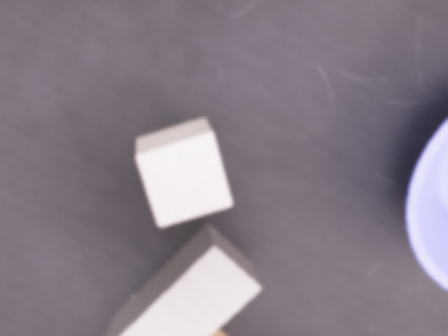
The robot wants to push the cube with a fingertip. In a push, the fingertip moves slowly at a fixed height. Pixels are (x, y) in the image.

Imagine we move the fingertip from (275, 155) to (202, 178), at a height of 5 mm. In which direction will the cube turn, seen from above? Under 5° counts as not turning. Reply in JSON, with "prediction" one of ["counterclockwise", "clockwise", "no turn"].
{"prediction": "clockwise"}
